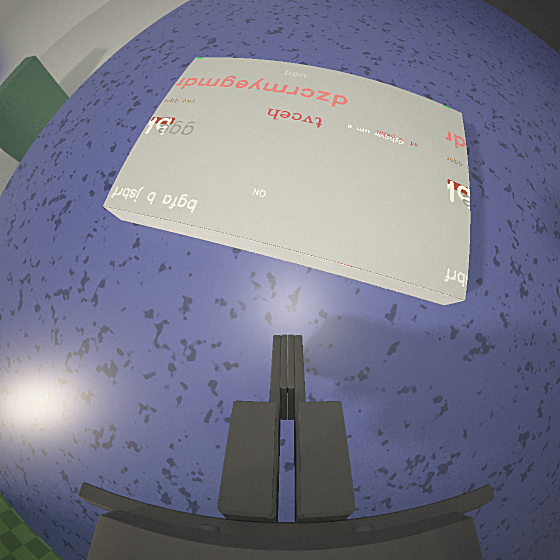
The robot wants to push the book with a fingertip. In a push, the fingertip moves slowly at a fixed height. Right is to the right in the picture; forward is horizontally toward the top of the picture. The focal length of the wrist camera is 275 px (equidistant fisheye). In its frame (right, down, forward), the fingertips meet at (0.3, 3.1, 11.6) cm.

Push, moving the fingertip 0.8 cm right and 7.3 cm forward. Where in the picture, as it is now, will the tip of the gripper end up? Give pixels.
(303, 197)

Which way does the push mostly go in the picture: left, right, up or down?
up

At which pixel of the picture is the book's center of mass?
(304, 145)

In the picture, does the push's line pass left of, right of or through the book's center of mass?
Through it

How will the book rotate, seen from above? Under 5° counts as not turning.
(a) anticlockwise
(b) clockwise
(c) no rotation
c

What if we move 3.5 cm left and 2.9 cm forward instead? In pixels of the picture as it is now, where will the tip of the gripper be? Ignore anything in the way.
(209, 286)

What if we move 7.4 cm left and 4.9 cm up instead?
(63, 347)

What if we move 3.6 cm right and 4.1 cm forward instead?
(365, 259)
